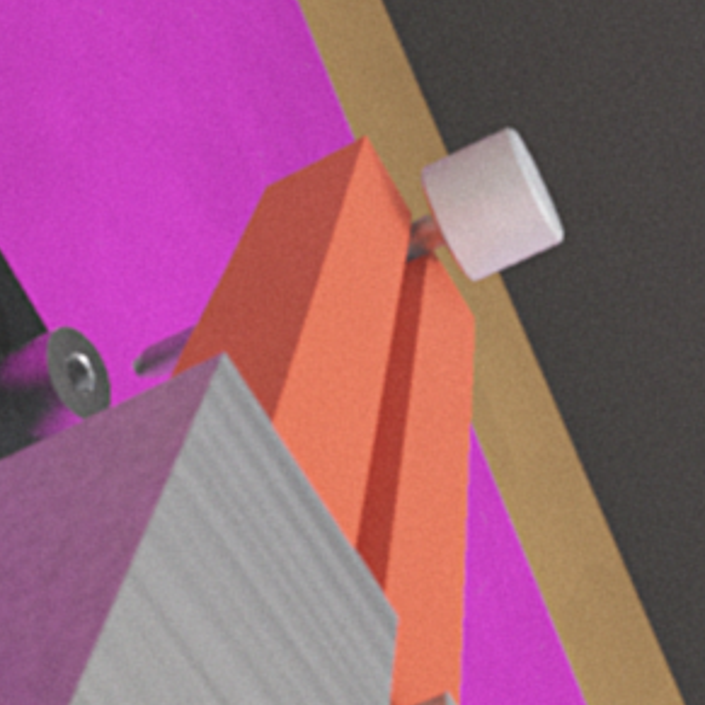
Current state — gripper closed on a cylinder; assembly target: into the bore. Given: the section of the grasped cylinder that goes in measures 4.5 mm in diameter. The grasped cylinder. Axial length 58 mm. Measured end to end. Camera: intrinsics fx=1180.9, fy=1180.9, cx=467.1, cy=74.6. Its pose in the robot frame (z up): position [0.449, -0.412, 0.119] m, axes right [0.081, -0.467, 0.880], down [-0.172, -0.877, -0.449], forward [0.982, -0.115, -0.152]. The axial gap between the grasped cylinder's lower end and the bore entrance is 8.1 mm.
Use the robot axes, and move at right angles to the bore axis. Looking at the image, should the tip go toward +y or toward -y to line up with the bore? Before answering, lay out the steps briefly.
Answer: Move toward the bottom of the picture ≈ -2.9 mm, along [-0.21, -0.98, 0.00]
Move away from the viewer ≈ 0.7 mm, along [0.98, -0.21, 0.00]
y: -2.9 × -0.98 + 0.7 × -0.21 = 2.7 mm
=> +y

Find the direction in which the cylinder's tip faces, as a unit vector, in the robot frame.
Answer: [-0.06, 0.03, -1.00]

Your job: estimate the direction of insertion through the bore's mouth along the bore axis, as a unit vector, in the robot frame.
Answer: [0.00, 0.00, -1.00]

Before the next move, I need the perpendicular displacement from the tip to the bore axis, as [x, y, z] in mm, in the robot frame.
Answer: [1.2, 2.7, 0.0]

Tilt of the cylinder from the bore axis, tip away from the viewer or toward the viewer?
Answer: toward

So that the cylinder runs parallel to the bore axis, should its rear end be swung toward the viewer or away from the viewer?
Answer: toward

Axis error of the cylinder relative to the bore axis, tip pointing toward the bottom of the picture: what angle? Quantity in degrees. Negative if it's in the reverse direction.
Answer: -1
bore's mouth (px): (80, 373)
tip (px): (137, 369)
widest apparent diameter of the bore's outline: 40 px
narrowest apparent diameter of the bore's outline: 22 px
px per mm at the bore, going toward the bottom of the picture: 7.5
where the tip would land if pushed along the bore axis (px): (86, 394)
